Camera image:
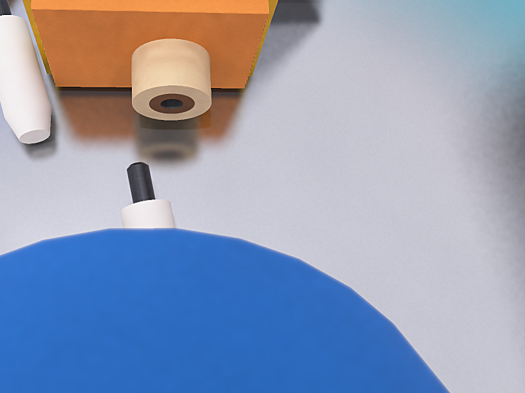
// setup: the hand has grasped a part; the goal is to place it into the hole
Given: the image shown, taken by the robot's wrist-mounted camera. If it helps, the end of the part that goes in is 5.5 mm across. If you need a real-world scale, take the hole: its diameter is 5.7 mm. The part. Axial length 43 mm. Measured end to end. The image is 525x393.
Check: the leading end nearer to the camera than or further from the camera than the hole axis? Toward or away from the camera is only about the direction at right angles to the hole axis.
Further
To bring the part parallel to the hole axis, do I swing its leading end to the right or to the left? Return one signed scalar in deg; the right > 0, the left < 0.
10
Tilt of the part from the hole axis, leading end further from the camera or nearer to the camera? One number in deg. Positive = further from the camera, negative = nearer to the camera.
0
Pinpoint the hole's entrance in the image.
(171, 103)
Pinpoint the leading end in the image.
(137, 165)
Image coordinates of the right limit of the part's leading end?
(144, 163)
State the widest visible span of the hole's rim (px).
23 px
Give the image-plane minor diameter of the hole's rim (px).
10 px
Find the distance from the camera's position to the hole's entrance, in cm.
15.5 cm
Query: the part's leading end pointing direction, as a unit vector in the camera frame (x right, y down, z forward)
[-0.20, -0.96, 0.19]
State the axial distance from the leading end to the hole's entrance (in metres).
0.0155 m
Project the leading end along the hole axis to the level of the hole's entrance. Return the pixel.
(136, 105)
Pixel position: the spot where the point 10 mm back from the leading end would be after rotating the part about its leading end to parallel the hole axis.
(137, 204)
